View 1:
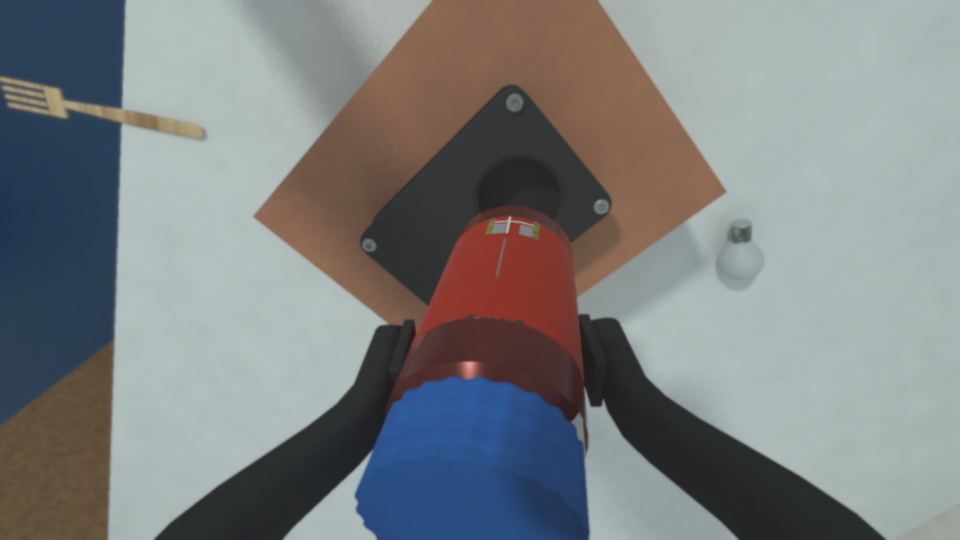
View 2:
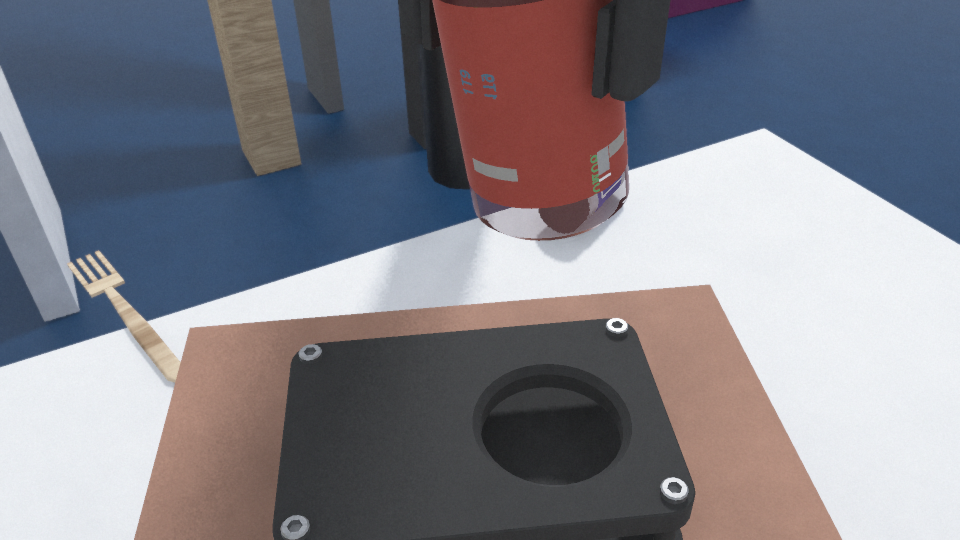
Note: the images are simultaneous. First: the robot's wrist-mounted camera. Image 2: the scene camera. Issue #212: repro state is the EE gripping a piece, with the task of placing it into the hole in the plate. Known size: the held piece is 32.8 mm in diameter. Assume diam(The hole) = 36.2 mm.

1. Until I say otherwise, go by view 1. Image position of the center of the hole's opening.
(519, 202)
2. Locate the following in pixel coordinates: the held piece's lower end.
(513, 257)
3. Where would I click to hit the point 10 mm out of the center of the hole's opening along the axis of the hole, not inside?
(521, 210)
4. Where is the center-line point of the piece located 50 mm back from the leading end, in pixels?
(490, 397)
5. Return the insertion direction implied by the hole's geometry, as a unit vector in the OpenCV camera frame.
[0.02, -0.47, 0.88]
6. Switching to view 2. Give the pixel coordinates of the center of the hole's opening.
(551, 420)
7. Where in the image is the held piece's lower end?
(551, 200)
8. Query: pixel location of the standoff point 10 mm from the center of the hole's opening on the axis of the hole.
(553, 393)
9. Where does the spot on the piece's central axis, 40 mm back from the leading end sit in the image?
(527, 16)
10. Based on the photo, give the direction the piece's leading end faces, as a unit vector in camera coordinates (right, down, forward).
[0.16, 0.79, 0.59]
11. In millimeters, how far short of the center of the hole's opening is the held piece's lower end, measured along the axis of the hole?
61.7 mm
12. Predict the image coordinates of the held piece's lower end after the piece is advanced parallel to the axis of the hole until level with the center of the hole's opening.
(542, 399)
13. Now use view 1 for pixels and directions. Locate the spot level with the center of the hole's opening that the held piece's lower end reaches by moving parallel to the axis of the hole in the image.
(505, 191)
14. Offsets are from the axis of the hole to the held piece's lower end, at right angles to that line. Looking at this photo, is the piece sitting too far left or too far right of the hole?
It's sitting too far left.
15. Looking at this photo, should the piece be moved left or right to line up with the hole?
It should be moved right.
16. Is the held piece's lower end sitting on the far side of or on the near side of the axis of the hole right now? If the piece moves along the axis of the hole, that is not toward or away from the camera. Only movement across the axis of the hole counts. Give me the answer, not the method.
Near side
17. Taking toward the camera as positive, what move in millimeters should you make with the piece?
-5.7 mm
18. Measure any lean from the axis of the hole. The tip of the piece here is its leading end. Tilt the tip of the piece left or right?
Left
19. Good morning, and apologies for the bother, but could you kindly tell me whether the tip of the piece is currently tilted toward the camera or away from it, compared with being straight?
Toward
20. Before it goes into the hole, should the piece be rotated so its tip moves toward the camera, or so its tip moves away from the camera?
It should be rotated so its tip moves away from the camera.
